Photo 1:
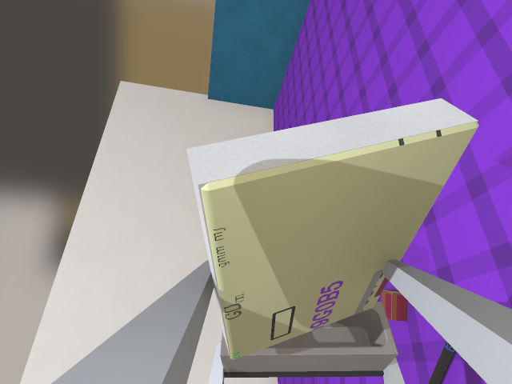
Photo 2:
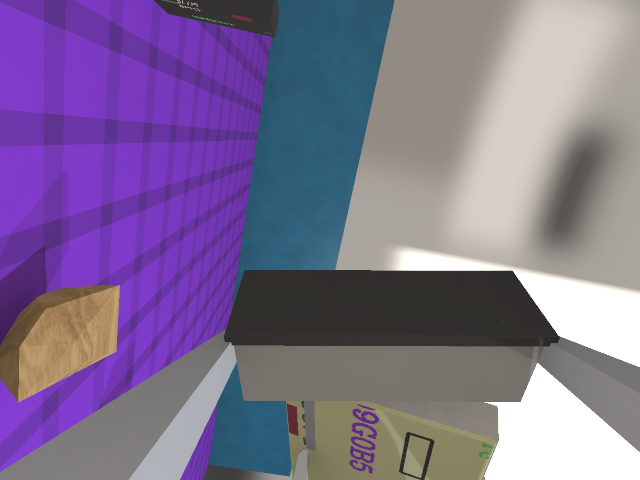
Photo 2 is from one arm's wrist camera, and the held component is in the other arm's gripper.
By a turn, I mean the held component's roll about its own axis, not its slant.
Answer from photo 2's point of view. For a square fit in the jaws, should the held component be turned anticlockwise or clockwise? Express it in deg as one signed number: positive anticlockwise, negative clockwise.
19

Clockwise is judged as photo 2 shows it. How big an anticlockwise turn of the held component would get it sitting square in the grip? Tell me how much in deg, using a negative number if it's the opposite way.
19

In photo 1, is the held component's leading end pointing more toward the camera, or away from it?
away

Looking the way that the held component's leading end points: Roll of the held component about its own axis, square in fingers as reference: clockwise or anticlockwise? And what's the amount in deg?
19° anticlockwise

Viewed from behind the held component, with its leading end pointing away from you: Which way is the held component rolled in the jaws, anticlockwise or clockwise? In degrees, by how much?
19° anticlockwise
